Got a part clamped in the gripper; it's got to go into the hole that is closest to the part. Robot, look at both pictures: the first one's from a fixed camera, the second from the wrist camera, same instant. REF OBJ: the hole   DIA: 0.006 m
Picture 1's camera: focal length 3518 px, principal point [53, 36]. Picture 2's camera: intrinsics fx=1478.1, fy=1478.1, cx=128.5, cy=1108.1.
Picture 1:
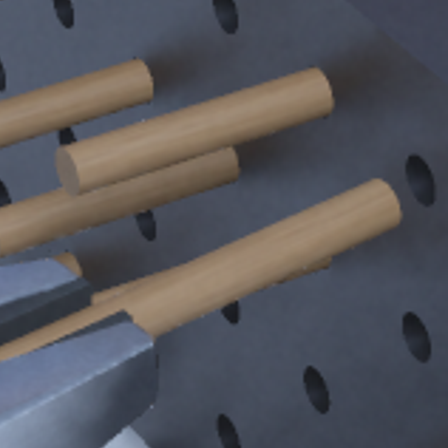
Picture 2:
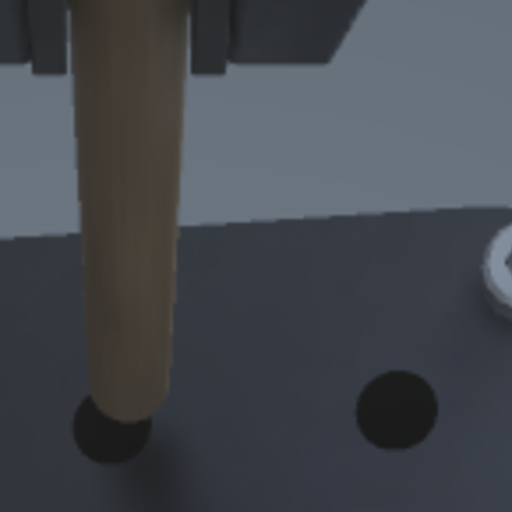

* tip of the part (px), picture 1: [384, 203]
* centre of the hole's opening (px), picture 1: [420, 180]
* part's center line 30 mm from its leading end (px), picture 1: [159, 305]
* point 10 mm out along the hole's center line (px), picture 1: [343, 206]
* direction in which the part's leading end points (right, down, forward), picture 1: [0.83, -0.33, 0.45]
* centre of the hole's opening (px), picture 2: [111, 425]
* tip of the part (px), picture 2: [129, 381]
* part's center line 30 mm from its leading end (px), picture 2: [129, 93]
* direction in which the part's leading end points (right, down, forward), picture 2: [0.00, 0.00, 1.00]
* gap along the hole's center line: 0.6 cm
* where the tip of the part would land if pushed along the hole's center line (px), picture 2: [137, 422]
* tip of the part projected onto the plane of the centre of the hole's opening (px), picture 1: [430, 187]
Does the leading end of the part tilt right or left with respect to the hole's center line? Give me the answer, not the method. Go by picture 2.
left
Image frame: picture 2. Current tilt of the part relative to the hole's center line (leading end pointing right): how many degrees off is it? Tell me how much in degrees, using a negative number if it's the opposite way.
-5.8
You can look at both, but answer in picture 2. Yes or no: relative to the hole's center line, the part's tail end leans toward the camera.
yes
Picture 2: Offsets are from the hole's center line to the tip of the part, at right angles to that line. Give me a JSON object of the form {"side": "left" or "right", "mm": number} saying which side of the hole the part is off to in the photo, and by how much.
{"side": "right", "mm": 2}
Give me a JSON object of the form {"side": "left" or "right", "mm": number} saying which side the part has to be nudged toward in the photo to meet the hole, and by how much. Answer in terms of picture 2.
{"side": "left", "mm": 2}
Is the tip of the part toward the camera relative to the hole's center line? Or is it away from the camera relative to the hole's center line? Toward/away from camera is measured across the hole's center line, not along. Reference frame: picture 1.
toward
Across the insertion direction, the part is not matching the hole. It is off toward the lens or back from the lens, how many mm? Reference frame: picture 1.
Toward the lens, 2 mm.
